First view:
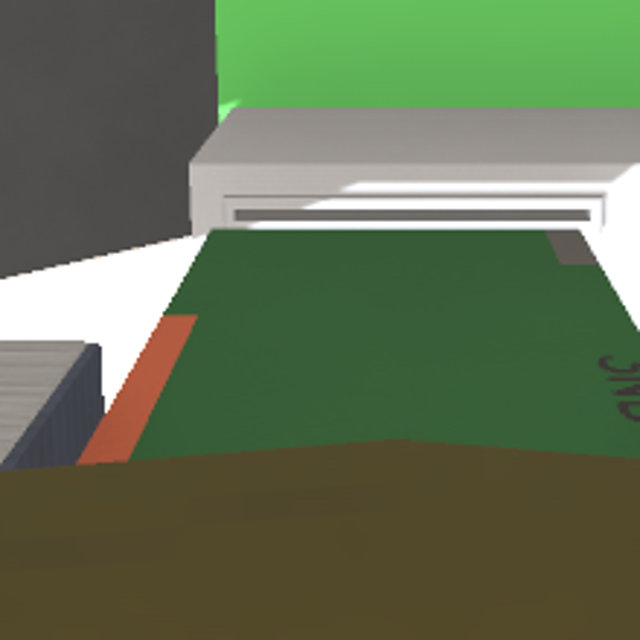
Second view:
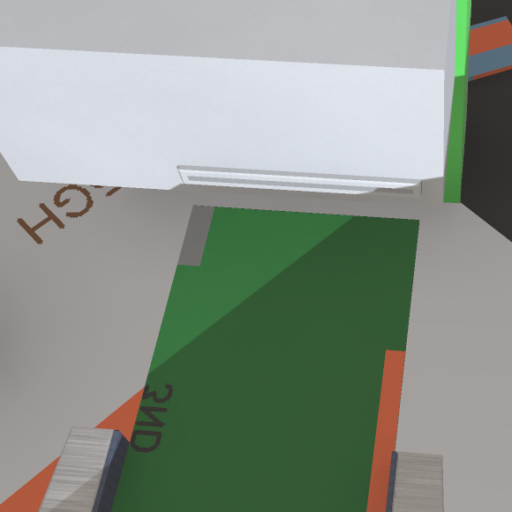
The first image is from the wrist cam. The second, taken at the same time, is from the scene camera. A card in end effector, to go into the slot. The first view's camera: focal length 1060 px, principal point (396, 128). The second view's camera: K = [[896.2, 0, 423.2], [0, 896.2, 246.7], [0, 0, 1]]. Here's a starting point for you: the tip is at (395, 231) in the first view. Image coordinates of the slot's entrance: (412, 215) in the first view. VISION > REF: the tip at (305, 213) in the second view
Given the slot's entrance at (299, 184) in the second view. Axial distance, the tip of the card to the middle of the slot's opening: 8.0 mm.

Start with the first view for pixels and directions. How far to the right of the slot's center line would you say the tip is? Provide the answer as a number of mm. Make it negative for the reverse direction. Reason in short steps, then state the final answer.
Tip at (395, 231), slot at (412, 215)
Gap along the axis ≈ 8.0 mm
Pushed straight in, it lands at (395, 215)
Its miss has a component of 17.4 px left
Scale that way ≈ 6.48 px/mm
Offset = 17.4 / 6.48 = 2.7 mm
Answer: -2.7
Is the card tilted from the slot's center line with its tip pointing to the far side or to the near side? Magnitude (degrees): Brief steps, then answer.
If it were straight, the card would be seen about 18° from end-on
It's seen about 17° from end-on
Its tail end leans 18 - 17 = 1° to the near side, so its tip points to the far side
Answer: 1° to the far side
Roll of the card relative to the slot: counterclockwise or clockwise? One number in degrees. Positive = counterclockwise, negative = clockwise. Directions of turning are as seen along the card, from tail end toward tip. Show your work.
Across its tip, its midline runs from (221, 231) to (569, 231)
Matched to the slot, that would run from (221, 231) to (569, 231)
So it's rolled about 0°
Answer: 0
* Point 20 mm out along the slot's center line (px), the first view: (415, 259)
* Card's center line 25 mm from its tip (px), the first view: (395, 291)
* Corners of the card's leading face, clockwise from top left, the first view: (220, 228), (569, 228), (569, 234), (221, 234)
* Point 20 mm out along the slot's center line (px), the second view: (286, 255)
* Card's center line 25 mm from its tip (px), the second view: (288, 306)
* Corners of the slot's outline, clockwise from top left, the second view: (189, 175), (411, 189), (411, 194), (190, 180)
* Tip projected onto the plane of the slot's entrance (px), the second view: (310, 185)
